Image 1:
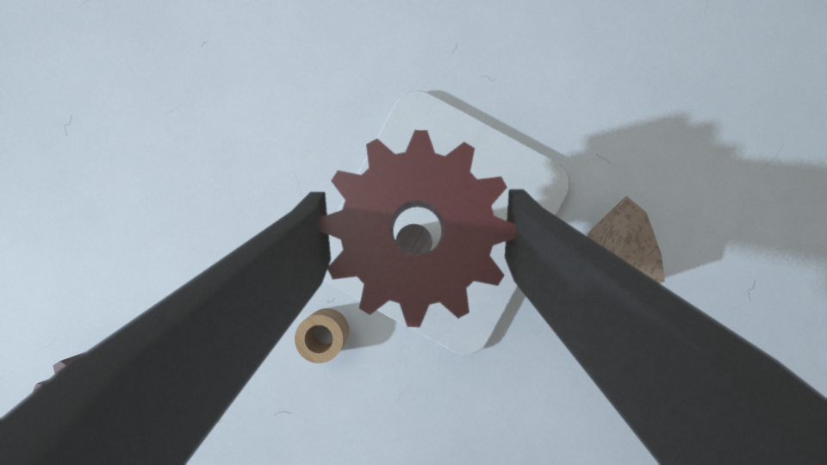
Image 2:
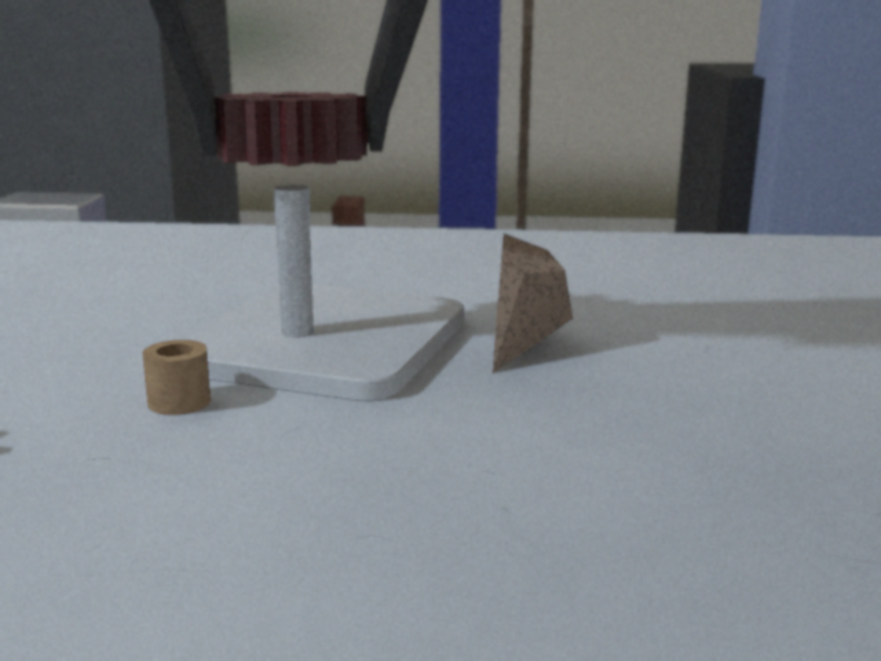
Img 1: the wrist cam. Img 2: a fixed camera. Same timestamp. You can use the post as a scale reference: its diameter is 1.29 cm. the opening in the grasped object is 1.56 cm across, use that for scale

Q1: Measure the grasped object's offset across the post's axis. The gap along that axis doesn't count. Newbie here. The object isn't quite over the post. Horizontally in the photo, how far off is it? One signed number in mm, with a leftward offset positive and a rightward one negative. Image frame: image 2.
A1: -1.2 mm
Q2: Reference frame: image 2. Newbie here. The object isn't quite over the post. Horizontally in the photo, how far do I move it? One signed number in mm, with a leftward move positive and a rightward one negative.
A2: +1.2 mm
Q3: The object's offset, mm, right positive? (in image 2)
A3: 1.2 mm
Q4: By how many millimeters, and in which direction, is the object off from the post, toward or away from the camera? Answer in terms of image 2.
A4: 3.9 mm away from the camera
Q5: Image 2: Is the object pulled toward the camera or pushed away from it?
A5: pushed
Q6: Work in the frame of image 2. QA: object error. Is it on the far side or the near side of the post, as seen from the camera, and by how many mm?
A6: Far side, 3.9 mm
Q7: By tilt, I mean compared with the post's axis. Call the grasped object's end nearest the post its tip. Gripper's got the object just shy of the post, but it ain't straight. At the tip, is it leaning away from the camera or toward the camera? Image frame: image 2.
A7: Toward
